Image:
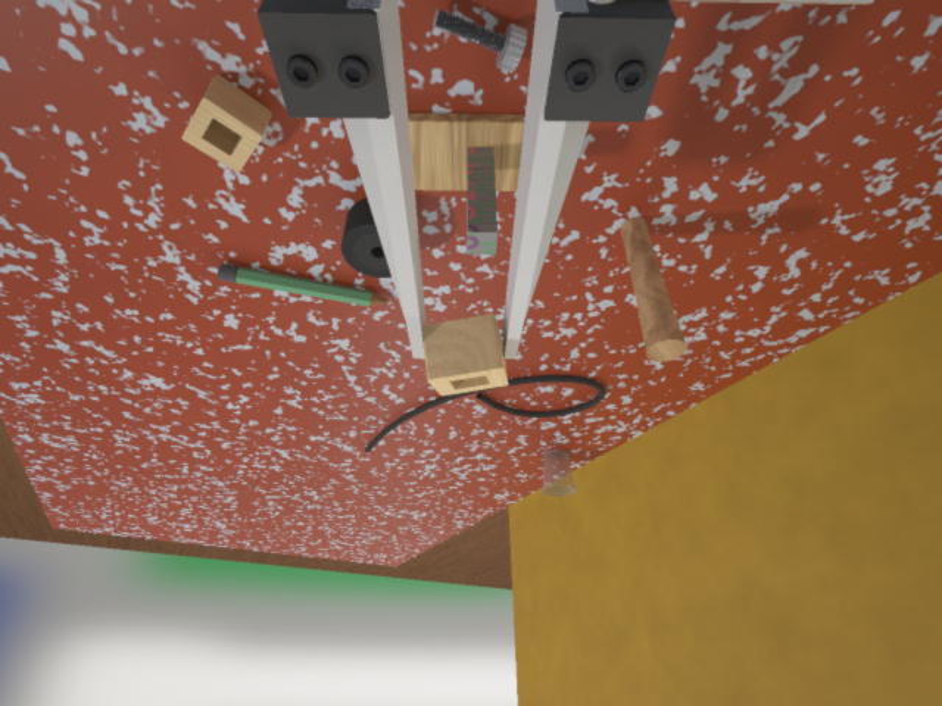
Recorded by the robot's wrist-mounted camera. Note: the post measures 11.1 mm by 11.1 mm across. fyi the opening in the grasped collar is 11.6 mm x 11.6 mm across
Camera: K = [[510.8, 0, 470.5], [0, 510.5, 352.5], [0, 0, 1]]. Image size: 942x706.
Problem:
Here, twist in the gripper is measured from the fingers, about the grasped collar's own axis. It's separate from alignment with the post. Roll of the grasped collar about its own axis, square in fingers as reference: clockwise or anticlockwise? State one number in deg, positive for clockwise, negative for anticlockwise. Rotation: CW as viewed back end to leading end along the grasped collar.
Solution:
-9
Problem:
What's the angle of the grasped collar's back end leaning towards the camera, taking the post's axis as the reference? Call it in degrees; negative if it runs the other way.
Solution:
-17
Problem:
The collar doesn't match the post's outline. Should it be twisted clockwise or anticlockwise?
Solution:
clockwise
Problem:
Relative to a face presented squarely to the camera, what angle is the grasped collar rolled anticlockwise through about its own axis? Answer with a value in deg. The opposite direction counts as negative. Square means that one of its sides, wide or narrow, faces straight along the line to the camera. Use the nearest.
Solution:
6
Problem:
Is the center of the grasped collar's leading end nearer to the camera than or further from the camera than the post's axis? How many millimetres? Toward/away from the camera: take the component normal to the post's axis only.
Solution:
Nearer, 1 mm
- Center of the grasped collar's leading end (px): [463, 331]
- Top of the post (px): [481, 243]
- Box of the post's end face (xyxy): [466, 231, 497, 254]
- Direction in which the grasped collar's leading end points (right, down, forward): [-0.13, -0.94, 0.30]
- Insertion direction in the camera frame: [0.00, -0.82, 0.57]
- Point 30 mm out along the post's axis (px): [483, 305]
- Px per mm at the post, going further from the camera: 2.0
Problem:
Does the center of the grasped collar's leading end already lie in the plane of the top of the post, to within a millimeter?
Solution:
No
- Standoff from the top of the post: 42 mm
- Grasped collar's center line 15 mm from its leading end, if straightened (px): [462, 370]
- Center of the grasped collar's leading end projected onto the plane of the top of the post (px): [463, 241]
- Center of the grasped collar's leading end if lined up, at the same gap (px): [483, 332]
